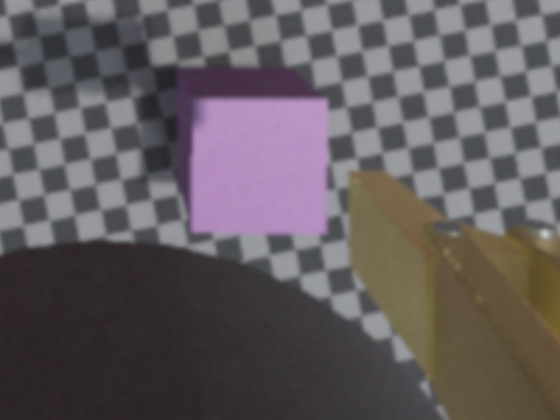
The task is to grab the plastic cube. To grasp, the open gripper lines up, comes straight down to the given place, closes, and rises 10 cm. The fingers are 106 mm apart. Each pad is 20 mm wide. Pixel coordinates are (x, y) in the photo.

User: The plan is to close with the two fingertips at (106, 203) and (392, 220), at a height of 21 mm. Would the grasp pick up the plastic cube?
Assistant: Yes
